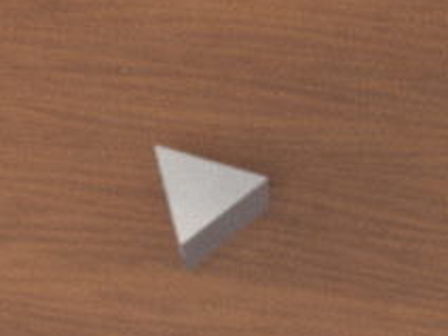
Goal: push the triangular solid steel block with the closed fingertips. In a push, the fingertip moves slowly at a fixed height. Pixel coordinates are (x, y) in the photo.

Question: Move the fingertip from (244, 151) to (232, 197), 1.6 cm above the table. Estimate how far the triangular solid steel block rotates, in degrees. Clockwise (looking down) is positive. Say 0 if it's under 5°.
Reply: 26
